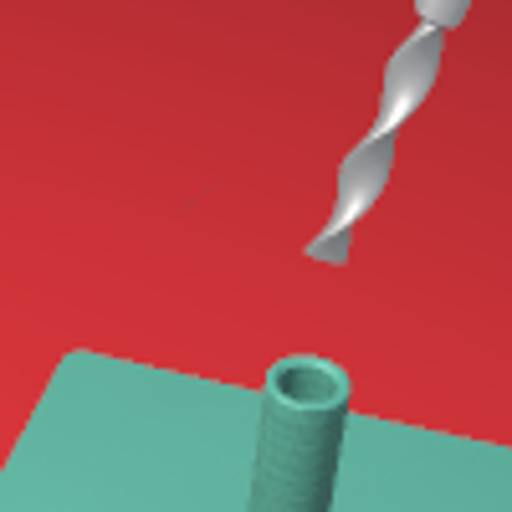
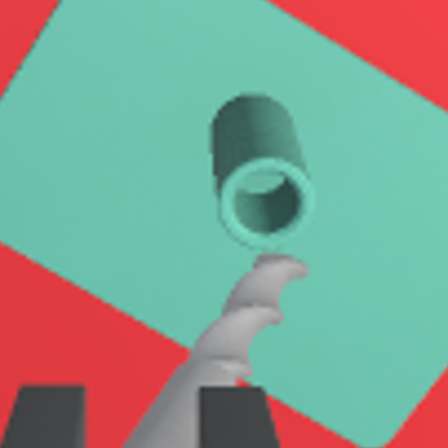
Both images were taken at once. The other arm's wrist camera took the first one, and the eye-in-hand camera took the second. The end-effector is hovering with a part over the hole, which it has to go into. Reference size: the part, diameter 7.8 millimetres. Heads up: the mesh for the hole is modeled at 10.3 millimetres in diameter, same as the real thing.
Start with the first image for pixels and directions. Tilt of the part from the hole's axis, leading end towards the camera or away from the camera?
towards
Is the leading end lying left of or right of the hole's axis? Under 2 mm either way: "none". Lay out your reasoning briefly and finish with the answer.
Leading end at [325, 255], hole at [308, 380]
Gap along the axis ≈ 27.5 mm
Pushed straight in, it lands at [306, 382]
Its miss has a component of 1.8 px left
Scale that way ≈ 5.69 px/mm
Offset = 1.8 / 5.69 = 0.3 mm
So: none
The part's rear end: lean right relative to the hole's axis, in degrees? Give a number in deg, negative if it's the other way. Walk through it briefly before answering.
Leading end at [325, 255]
30 mm back along its center line: [394, 108]
If it were straight, that would be at [346, 101]
The difference has a component of 48.2 px right
At about 6.31 px/mm, that's 48.2 / 6.31 = 7.6 mm
Its rear end leans asin(7.6 / 30) = 15° that way, so its leading end points left
So: 15
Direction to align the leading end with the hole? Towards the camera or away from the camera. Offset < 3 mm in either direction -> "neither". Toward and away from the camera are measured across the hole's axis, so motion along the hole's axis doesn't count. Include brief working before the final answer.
The first image: leading end at [325, 255], hole at [308, 380]
The second image: leading end at [282, 265], hole at [266, 205]
Let g be the gap along the axis, d the offset away from the first image's camera, and s the offset to the right in the first image
s ≈ -0.3 mm
In the first image it looks 21.0 mm out along the axis: 0.78 g + 0.63 d = 21.0
In the second image it looks 0.6 mm across the axis (right is positive): -0.6 d - 0.8 s = 0.6
Solving: g = 27.4 mm, d = -0.6 mm
So: neither
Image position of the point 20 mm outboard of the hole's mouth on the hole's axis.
[322, 290]
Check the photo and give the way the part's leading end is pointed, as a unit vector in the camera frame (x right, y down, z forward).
[-0.31, 0.80, 0.51]
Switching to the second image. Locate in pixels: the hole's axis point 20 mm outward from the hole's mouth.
[274, 249]
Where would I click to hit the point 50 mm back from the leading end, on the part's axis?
[199, 397]
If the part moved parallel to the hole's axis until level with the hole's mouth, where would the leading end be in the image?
[269, 202]
